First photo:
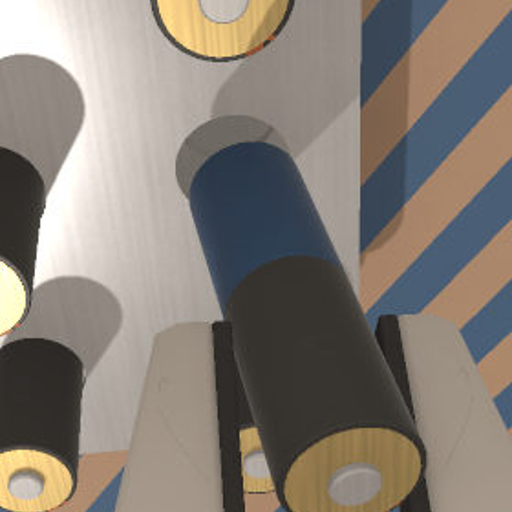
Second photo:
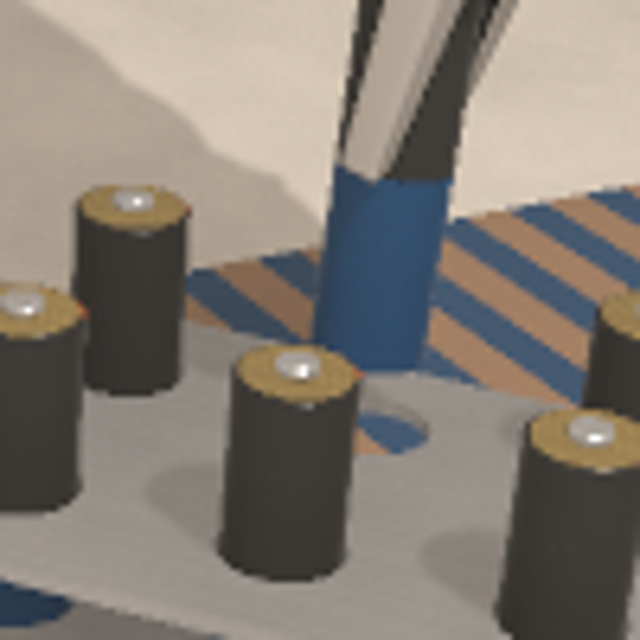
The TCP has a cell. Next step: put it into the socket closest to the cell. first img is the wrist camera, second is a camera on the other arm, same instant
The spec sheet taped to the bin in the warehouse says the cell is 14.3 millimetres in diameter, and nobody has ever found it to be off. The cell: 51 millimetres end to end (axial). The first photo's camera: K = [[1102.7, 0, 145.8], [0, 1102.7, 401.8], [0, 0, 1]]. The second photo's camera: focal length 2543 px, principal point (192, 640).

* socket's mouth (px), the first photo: (232, 167)
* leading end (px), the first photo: (244, 190)
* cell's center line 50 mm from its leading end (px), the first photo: (352, 479)
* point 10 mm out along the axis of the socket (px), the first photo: (237, 209)
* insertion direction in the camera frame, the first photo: [-0.01, -0.68, 0.73]
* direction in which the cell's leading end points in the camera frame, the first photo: [-0.14, -0.67, 0.73]
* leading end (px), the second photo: (364, 355)
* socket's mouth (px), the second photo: (369, 425)
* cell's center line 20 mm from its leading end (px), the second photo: (389, 198)
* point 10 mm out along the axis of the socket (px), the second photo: (377, 353)
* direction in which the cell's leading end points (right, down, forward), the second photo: [-0.12, 0.89, 0.44]
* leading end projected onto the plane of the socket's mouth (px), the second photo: (358, 419)
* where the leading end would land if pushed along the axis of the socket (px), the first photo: (239, 154)
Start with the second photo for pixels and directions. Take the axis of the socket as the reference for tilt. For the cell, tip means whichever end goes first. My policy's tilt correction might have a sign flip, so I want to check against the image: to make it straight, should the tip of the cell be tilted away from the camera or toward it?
The tip should be tilted away from the camera.
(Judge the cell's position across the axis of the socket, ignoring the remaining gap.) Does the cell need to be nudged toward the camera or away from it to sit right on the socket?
Toward it
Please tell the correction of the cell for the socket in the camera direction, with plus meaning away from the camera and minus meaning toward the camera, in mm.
-1 mm
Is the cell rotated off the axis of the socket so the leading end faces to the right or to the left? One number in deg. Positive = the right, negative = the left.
-3
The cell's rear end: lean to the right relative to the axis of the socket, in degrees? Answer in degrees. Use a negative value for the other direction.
3
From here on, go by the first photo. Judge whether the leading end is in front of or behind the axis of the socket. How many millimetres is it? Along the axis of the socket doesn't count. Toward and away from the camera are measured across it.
in front, 2 mm
